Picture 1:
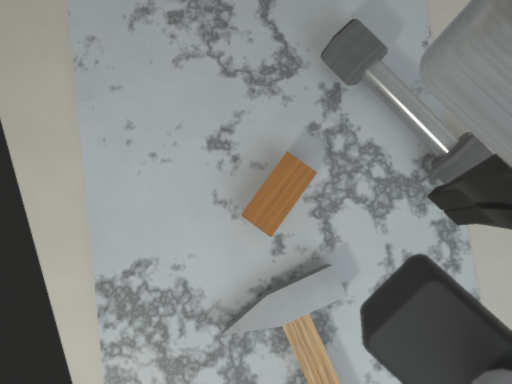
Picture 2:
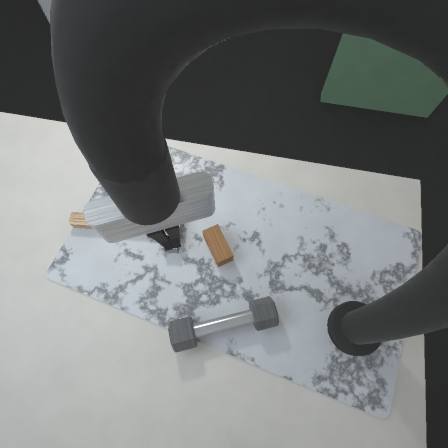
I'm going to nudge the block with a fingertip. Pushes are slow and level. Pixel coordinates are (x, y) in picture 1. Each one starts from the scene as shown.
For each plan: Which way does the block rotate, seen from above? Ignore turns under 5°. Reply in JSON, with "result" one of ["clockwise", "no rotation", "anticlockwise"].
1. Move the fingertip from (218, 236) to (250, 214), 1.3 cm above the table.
{"result": "no rotation"}
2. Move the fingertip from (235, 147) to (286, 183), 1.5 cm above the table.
{"result": "clockwise"}
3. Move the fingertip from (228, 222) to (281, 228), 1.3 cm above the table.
{"result": "anticlockwise"}
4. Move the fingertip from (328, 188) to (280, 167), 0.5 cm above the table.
{"result": "anticlockwise"}
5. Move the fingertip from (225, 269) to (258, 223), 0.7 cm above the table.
{"result": "no rotation"}
